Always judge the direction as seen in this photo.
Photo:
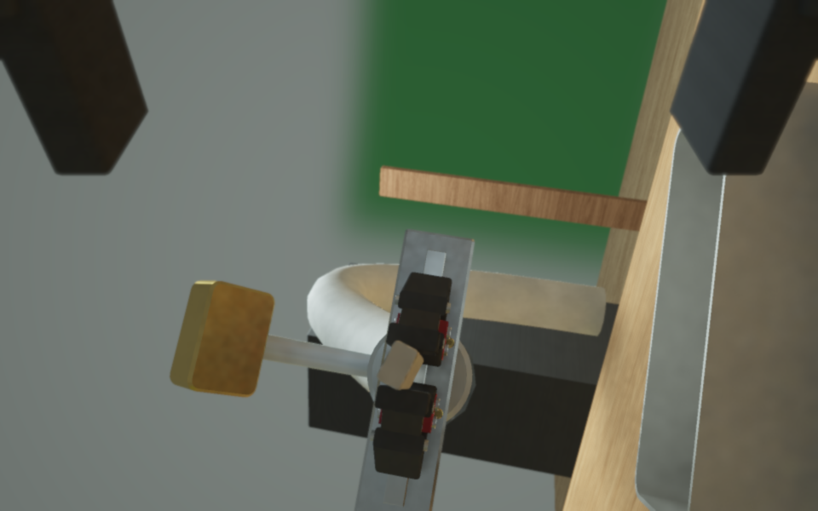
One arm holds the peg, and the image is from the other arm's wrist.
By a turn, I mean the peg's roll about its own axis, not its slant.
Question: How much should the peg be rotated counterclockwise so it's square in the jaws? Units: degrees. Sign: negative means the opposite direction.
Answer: 18
